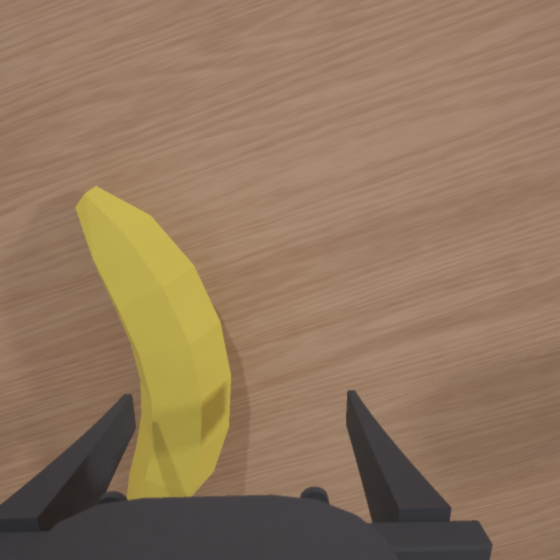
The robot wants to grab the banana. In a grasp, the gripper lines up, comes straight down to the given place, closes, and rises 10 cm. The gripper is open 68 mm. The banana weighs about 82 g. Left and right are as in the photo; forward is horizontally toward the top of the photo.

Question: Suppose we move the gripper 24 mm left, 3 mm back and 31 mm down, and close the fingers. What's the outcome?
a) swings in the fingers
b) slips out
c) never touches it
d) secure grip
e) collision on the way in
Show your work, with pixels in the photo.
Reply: Open fingertips: (99, 370) and (271, 367)
Their height above the table: 8 mm
Way in: clear.
The fingers overlap it by 22 mm from their tips.
Width at the pads: 34 mm
Once gripped, the pads press on it head-on.
Weight: about 82 g
Center of mass: (168, 377), 7 mm horizontally from the middle of where it's gripped
The pads can hold that.
Answer: d
